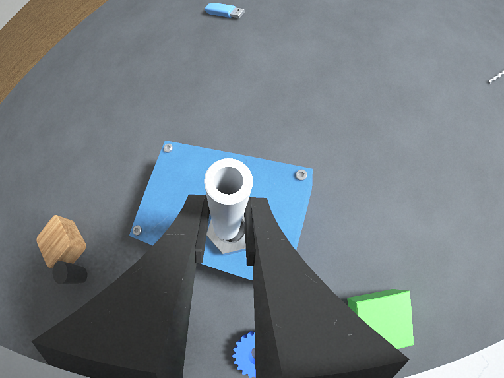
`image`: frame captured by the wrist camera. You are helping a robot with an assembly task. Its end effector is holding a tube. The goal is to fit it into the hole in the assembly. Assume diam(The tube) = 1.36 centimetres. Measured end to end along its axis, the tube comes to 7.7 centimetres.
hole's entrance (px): (230, 228)
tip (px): (226, 227)
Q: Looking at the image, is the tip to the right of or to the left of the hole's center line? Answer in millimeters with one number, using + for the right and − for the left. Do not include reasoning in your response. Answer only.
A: -1.4
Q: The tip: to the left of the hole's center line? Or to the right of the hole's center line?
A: left
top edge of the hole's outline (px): (230, 215)
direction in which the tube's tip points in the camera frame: [-0.02, 0.37, 0.93]
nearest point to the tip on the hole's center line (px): (228, 227)
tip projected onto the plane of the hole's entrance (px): (228, 228)
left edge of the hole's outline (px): (217, 228)
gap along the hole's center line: 3.5 mm
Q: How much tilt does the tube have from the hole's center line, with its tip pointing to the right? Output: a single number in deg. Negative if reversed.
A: -16
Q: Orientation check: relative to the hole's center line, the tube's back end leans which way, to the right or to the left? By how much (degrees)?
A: right, 16 degrees
